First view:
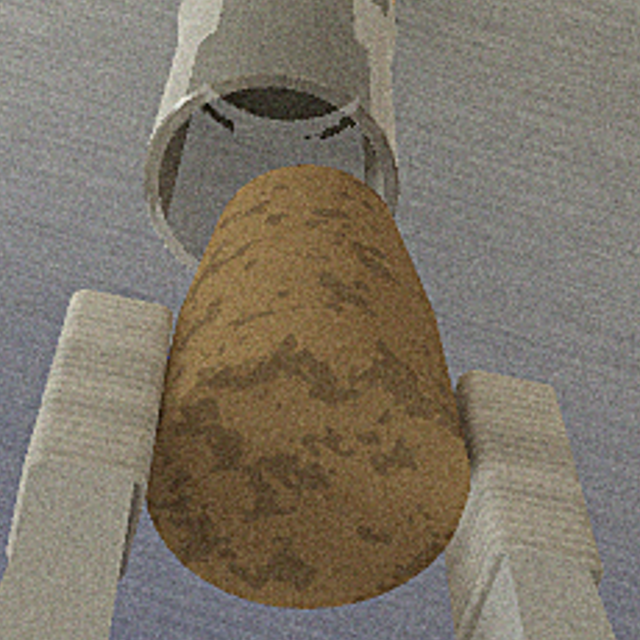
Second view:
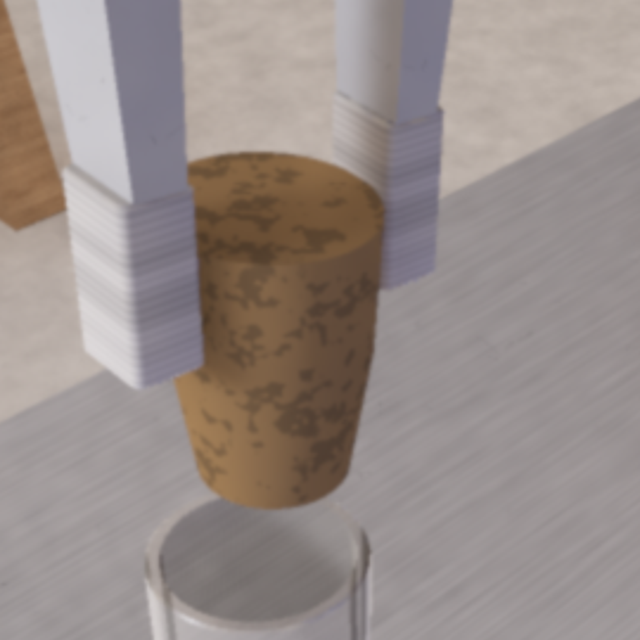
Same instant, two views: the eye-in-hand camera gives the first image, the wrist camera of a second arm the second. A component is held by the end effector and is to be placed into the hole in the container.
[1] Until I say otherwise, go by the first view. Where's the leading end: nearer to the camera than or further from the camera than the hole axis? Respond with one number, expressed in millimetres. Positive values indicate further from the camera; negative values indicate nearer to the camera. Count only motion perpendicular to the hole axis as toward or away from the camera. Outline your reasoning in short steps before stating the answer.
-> The first view: leading end at [306, 245], hole at [270, 189]
The second view: leading end at [274, 461], hole at [259, 553]
Let g be the gap along the axis, d the offset away from the first view's camera, and s the offset to the right in the first view
s ≈ 4.9 mm
In the first view it looks 6.1 mm out along the axis: 0.47 g + 0.88 d - 0.03 s = 6.1
In the second view it looks 13.3 mm out along the axis: 0.73 g - 0.49 d + 0.48 s = 13.3
Solving: g = 14.5 mm, d = -0.7 mm
Answer: -0.7
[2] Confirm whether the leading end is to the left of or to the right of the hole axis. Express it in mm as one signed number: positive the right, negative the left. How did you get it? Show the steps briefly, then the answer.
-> Leading end at [306, 245], hole at [270, 189]
Gap along the axis ≈ 14.5 mm
Pushed straight in, it lands at [309, 188]
Its miss has a component of 38.8 px to the right
Scale that way ≈ 7.85 px/mm
Offset = 38.8 / 7.85 = 4.9 mm
Answer: 4.9
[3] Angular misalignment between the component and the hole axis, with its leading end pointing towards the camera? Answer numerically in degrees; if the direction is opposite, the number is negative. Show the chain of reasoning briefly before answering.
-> If it were straight, the component would be seen about 30° from end-on
It's seen about 31° from end-on
Its tail end leans 31 - 30 = 1° further from the camera, so its leading end points nearer to the camera
Answer: 1
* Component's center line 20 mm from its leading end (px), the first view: [306, 344]
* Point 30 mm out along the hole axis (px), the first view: [256, 321]
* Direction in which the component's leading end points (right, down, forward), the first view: [0.00, -0.43, 0.90]
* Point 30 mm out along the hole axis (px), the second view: [248, 394]
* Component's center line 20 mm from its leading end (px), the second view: [271, 348]
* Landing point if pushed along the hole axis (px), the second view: [278, 534]
